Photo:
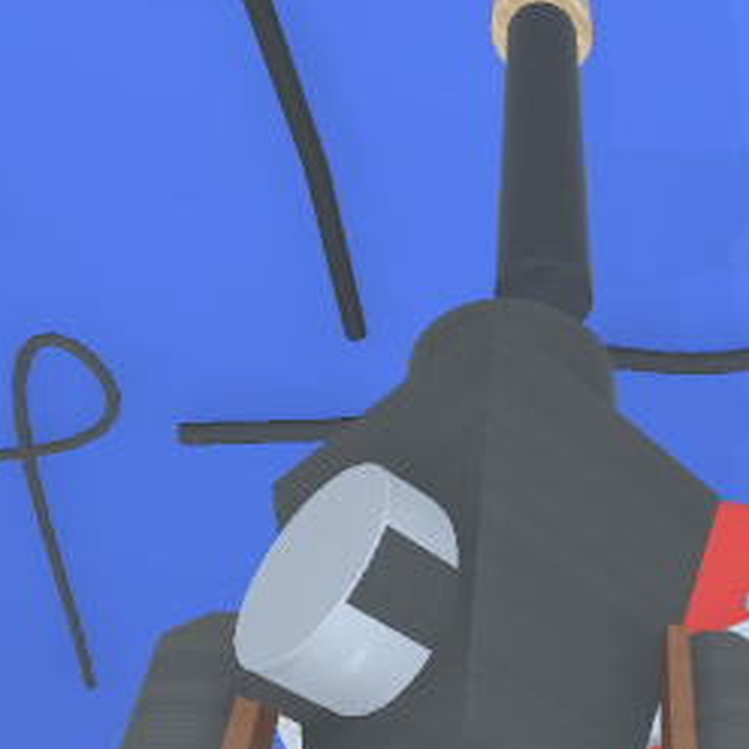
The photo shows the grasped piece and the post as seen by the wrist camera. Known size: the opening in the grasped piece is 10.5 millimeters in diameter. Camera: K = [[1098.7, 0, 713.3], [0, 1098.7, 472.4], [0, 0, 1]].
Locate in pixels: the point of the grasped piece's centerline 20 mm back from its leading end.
(497, 536)
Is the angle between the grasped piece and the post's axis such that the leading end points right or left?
right
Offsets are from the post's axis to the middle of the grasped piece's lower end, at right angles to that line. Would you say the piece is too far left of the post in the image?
Yes
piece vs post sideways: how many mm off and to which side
3 mm, left
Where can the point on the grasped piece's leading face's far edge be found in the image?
(513, 454)
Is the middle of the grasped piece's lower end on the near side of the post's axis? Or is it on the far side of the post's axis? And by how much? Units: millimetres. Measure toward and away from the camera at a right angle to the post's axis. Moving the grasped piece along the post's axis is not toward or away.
0 mm
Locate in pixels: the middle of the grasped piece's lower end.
(512, 380)
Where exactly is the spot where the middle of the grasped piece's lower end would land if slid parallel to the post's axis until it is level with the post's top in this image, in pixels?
(514, 304)
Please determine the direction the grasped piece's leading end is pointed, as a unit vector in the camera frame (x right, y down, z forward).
[-0.07, -0.70, 0.71]
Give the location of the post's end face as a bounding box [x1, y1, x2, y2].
[500, 265, 586, 336]
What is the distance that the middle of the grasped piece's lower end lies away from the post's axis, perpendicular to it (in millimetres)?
3
